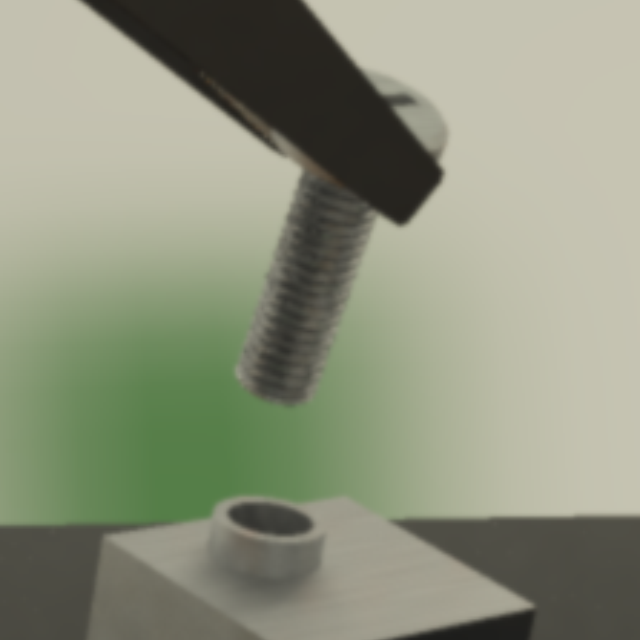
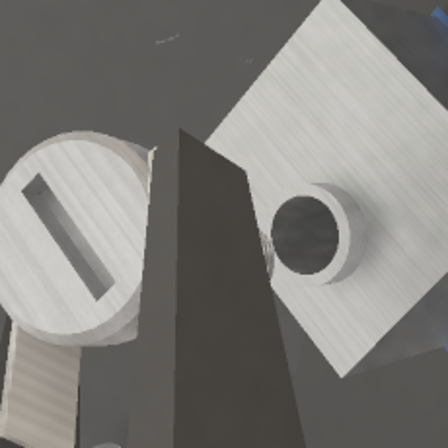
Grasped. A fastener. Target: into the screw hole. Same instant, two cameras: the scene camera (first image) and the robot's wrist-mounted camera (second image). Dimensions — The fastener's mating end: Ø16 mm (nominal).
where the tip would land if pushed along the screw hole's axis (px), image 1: [251, 519]
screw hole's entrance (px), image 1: [270, 518]
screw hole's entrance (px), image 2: [304, 234]
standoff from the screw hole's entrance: 27.9 mm
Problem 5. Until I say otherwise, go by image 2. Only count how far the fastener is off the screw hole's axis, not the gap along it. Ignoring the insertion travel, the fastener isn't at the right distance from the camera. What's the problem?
It's too close to the camera.
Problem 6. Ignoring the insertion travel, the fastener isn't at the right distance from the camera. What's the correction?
Move it farther from the camera.
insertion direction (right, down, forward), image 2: [0.61, 0.08, 0.79]
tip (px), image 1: [275, 383]
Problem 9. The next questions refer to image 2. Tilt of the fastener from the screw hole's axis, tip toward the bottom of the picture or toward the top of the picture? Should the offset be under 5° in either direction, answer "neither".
down
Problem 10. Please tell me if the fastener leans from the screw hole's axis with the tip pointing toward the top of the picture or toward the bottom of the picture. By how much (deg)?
6° down
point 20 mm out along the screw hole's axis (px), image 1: [287, 422]
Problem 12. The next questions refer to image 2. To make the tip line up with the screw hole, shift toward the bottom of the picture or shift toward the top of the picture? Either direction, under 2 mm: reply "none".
up
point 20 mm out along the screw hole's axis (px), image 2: [251, 239]
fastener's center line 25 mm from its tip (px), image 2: [180, 252]
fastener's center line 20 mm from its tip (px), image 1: [305, 294]
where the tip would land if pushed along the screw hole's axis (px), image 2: [313, 252]
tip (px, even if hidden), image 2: [238, 261]
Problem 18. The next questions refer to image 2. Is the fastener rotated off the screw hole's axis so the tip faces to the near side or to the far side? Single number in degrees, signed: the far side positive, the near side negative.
+12
